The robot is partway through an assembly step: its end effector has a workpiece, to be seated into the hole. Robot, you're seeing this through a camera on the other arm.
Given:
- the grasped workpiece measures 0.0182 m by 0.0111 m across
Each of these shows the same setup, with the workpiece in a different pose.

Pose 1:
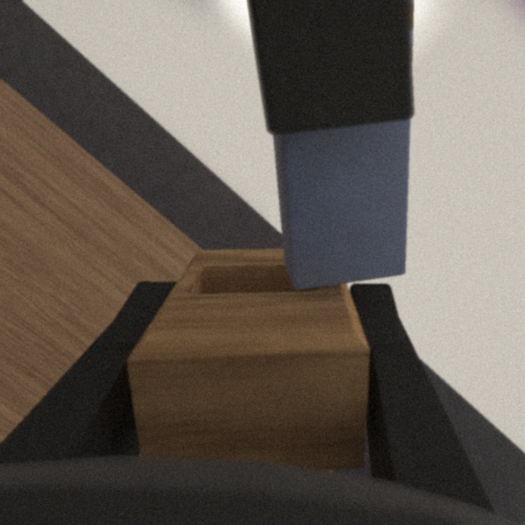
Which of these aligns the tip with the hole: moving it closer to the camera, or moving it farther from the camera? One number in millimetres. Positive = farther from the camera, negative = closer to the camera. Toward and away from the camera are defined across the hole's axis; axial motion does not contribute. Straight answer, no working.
2
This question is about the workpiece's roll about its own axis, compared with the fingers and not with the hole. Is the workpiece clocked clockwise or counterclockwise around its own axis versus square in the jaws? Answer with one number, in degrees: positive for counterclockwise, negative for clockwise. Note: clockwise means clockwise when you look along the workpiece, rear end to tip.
8
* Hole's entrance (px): (257, 277)
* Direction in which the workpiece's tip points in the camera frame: [0.02, 0.91, 0.42]

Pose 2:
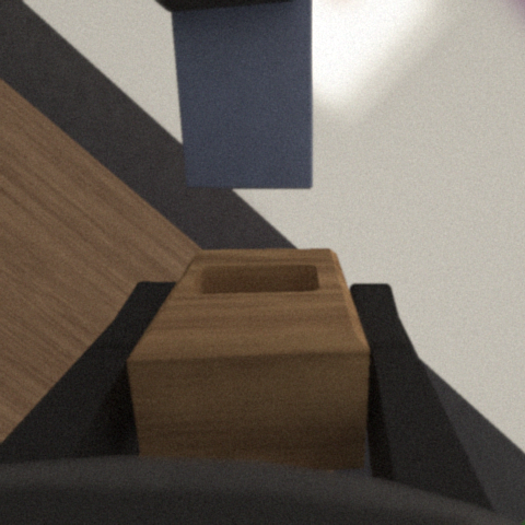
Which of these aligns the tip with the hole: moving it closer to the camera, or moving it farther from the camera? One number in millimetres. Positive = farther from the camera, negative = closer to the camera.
0
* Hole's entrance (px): (257, 277)
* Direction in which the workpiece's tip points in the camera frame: [-0.03, 0.95, 0.32]

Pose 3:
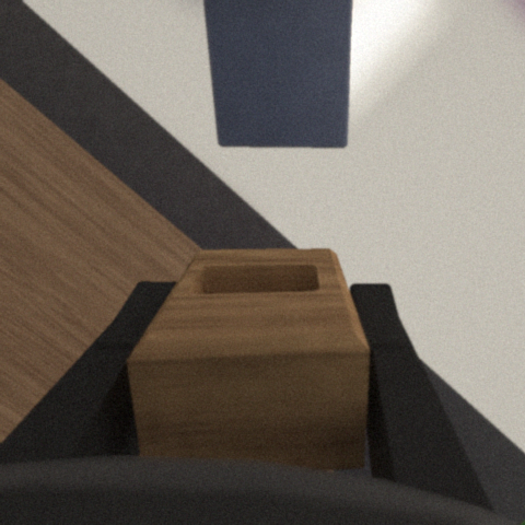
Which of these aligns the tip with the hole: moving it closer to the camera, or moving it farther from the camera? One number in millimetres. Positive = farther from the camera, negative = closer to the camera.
1
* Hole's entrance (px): (257, 277)
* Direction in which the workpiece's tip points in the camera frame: [-0.04, 0.87, 0.49]

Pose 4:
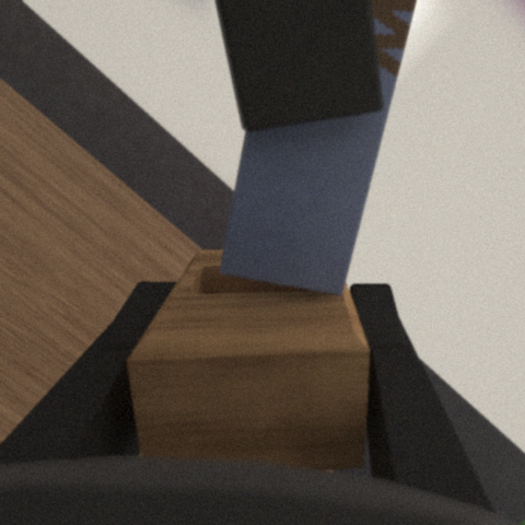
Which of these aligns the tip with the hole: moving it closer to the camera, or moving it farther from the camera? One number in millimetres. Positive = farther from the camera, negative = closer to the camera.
6
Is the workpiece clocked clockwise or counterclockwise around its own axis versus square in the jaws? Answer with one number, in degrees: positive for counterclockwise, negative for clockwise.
0
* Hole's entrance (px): (257, 277)
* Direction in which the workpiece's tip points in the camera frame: [-0.24, 0.94, 0.22]
